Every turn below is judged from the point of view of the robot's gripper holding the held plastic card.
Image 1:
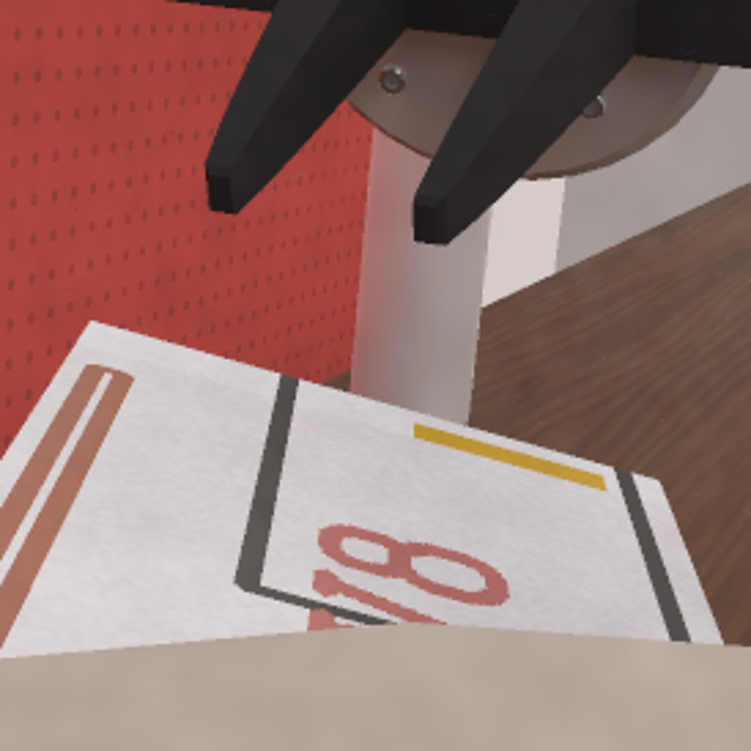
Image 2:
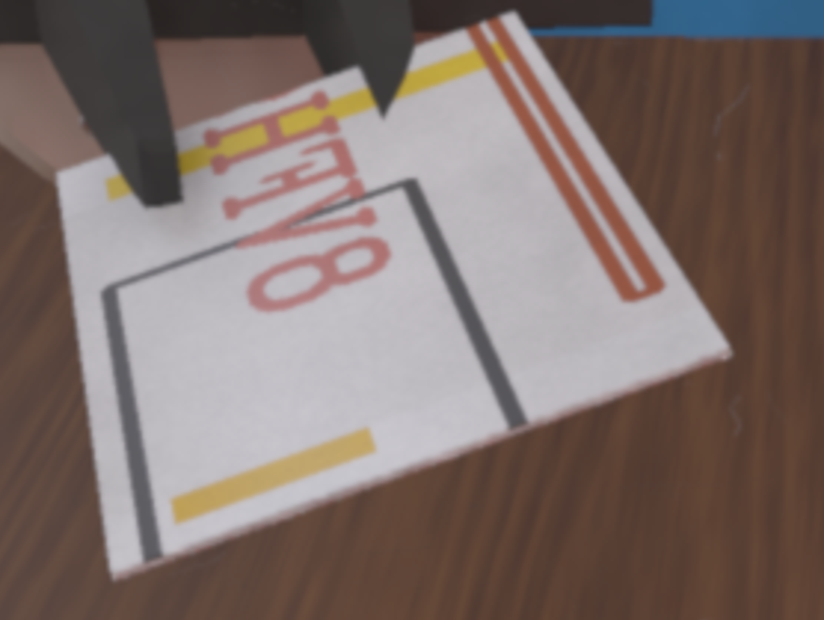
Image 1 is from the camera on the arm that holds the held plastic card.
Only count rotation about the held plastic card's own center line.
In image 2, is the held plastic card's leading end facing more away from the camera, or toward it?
Toward
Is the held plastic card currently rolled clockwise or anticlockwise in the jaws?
Clockwise
